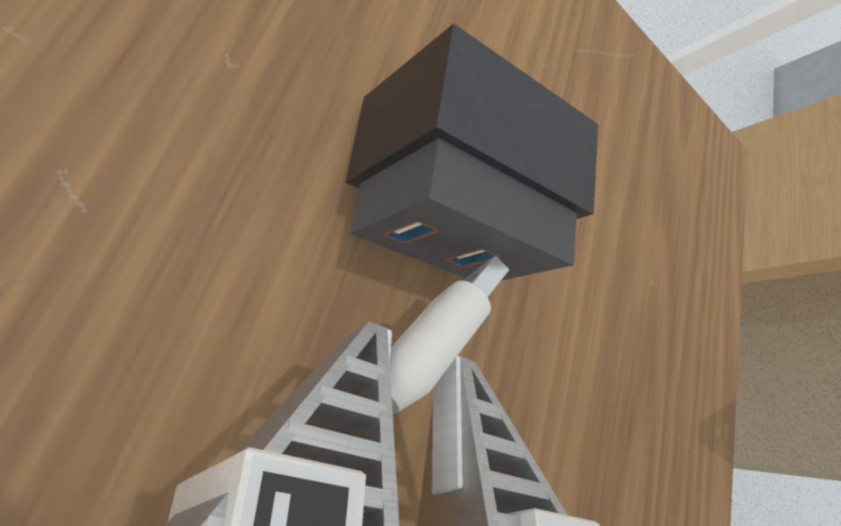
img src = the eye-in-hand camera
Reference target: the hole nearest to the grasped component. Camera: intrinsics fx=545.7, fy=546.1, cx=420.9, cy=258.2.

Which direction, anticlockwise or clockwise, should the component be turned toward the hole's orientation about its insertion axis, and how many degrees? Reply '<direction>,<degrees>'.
clockwise,15

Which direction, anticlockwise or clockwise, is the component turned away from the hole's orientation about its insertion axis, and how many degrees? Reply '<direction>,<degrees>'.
anticlockwise,15

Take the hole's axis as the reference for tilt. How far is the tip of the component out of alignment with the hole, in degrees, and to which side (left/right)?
24 degrees, right

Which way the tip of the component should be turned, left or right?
It should be turned to the left.

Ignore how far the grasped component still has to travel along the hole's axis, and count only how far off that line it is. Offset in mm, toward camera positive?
4.6 mm

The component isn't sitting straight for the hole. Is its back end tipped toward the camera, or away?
Toward

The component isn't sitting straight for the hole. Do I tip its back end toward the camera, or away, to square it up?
Away

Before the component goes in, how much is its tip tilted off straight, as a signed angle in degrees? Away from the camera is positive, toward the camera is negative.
+28°

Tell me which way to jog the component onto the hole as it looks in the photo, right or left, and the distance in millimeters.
Left, 3.9 millimeters

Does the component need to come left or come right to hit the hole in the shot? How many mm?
Left, 3.9 mm

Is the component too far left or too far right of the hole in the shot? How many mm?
Right, 3.9 mm

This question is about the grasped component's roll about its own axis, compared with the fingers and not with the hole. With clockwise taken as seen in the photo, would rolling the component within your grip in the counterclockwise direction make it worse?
Yes

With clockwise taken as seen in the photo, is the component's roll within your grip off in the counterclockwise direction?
Yes
